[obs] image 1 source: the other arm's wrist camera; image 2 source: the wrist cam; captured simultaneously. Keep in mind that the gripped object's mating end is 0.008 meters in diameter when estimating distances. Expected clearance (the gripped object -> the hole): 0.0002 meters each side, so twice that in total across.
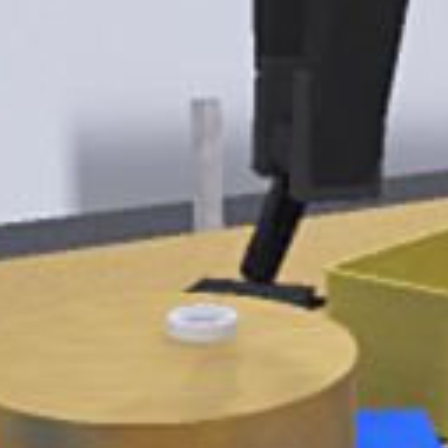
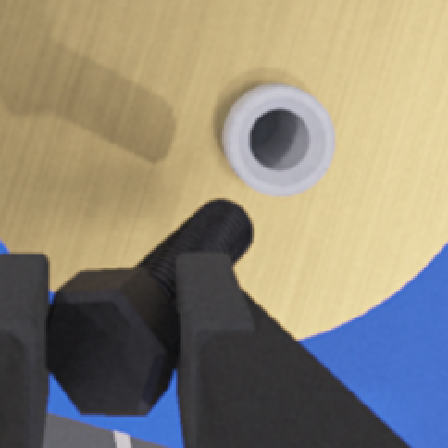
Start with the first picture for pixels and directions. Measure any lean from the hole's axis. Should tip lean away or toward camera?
toward
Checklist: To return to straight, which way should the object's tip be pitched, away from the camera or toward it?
The tip should be pitched 27° toward the camera.
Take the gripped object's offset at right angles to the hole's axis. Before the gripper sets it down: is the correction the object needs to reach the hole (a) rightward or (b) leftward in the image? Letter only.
b
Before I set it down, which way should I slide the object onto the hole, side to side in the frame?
Left
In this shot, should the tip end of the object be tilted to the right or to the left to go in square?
It should be tilted to the right.
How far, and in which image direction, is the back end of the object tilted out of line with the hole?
17° to the right
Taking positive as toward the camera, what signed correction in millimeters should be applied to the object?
-6 mm
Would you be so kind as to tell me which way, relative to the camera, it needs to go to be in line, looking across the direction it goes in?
Away from the camera
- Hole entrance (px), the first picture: (202, 314)
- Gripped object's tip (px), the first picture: (257, 274)
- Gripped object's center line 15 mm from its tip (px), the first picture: (280, 217)
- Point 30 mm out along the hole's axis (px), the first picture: (199, 172)
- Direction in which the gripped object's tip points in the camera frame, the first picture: [-0.28, 0.74, 0.61]
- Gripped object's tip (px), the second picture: (225, 227)
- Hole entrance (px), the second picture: (282, 141)
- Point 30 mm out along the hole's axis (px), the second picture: (346, 186)
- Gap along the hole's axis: 0.010 m
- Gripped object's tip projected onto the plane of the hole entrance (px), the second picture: (211, 209)
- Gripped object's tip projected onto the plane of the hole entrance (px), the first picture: (257, 323)
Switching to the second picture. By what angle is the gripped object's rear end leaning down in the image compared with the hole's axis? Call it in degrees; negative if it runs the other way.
8
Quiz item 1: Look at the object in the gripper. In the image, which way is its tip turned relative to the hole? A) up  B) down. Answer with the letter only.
A
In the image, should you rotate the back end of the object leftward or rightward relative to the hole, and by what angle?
Rightward, 30°
